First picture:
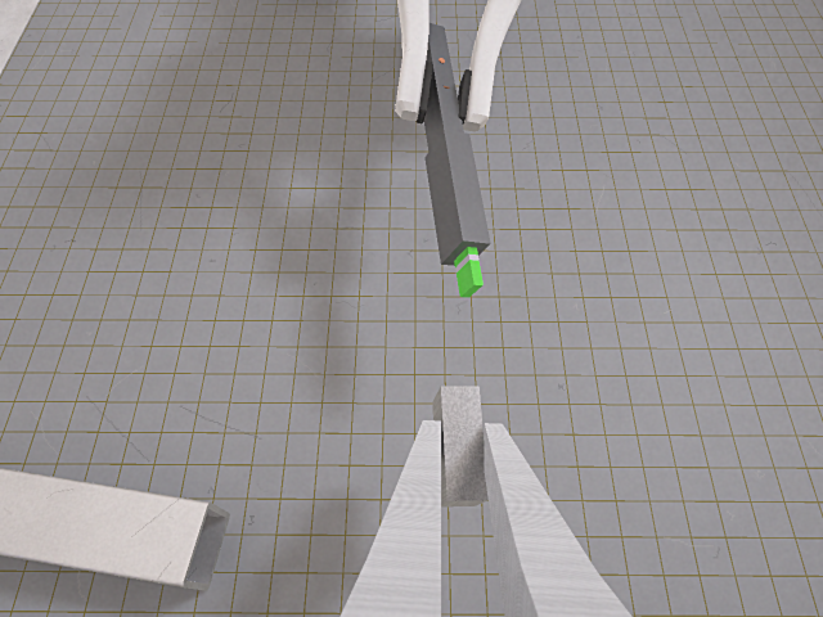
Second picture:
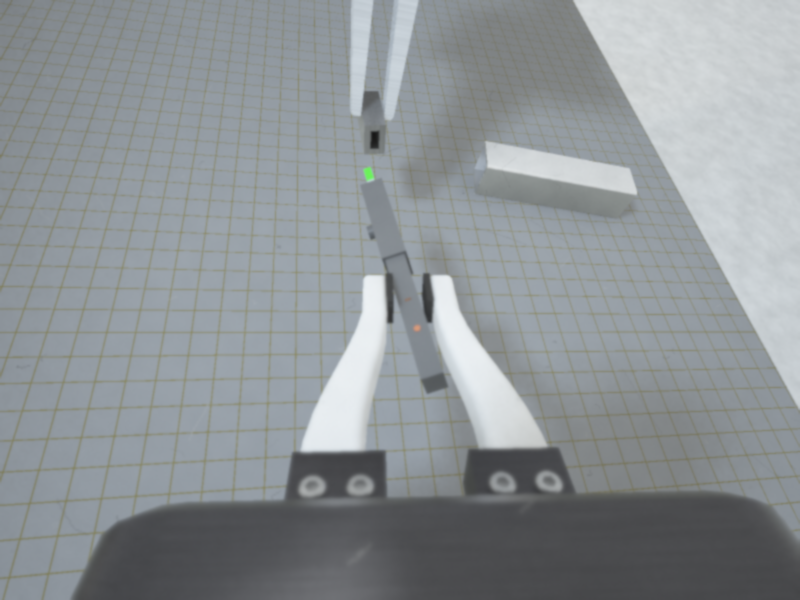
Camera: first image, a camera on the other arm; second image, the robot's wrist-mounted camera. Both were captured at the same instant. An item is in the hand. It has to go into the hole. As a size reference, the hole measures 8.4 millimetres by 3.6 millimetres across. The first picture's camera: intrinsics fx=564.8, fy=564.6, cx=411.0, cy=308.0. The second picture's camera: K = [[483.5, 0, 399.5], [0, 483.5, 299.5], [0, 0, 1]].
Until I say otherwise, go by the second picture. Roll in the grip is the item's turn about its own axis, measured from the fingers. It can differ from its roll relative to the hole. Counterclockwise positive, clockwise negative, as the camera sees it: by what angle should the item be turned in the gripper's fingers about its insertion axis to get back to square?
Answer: -15°
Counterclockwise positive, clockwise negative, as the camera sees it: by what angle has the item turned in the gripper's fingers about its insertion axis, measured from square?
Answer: 15°
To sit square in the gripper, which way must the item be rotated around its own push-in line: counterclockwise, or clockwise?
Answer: It must be rotated clockwise, by 15 degrees.
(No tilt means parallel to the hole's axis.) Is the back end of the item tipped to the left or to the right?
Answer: right
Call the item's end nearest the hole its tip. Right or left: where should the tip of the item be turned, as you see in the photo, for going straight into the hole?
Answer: right
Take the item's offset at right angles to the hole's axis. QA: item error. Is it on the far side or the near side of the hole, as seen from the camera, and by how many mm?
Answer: Near side, 4 mm
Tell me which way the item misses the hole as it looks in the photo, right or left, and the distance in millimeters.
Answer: Left, 5 millimeters
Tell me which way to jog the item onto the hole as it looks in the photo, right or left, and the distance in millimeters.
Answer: Right, 5 millimeters
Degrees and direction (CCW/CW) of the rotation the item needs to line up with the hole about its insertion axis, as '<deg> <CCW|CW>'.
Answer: 17 CW
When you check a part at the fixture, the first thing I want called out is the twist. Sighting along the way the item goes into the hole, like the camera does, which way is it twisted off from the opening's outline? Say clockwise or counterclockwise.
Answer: counterclockwise
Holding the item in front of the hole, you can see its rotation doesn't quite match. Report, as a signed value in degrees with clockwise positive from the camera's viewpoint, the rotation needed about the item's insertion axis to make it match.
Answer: +17 degrees
